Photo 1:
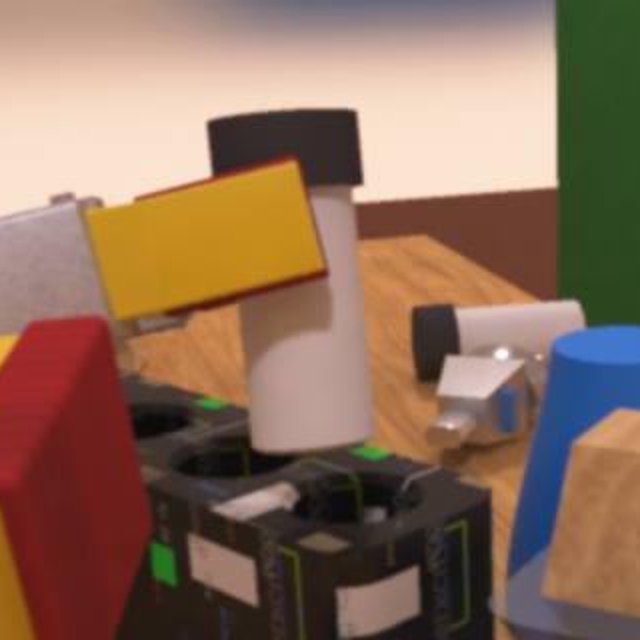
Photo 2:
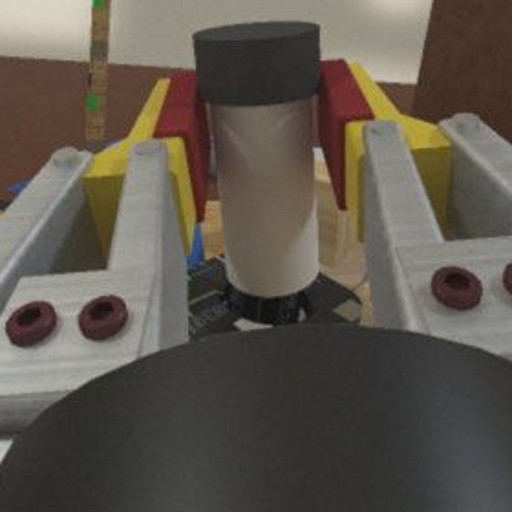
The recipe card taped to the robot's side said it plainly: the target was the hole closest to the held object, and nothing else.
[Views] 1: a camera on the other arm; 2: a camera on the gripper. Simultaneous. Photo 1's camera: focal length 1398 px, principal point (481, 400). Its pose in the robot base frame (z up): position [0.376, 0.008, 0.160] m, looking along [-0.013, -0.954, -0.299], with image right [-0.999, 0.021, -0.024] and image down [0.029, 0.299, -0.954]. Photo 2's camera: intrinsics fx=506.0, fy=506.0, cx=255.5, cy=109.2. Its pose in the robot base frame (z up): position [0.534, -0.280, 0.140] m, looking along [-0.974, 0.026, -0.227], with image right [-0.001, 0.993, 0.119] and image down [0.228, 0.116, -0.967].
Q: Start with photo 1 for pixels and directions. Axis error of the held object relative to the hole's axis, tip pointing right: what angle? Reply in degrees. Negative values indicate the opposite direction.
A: 2

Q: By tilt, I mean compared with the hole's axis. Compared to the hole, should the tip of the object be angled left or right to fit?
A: Left.

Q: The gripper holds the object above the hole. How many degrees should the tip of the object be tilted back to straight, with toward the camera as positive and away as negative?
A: -11°

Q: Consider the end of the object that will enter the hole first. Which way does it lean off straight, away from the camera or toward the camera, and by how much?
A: Toward the camera, 11°

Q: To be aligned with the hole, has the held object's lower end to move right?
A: yes

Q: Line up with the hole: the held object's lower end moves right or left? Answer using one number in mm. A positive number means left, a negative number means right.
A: -7.4
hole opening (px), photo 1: (353, 496)
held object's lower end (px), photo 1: (314, 444)
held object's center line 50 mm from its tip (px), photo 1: (290, 201)
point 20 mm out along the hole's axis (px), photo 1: (348, 405)
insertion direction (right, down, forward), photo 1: [0.02, 0.95, 0.30]
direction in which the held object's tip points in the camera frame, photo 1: [0.08, 0.99, 0.11]
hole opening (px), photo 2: (267, 292)
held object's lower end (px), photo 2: (272, 270)
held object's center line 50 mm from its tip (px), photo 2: (260, 97)
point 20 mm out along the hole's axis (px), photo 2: (275, 231)
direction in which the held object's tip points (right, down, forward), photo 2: [0.07, 0.96, 0.28]
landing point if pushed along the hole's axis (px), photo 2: (267, 307)
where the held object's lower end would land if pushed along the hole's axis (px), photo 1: (318, 497)

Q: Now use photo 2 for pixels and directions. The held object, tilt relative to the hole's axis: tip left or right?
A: right
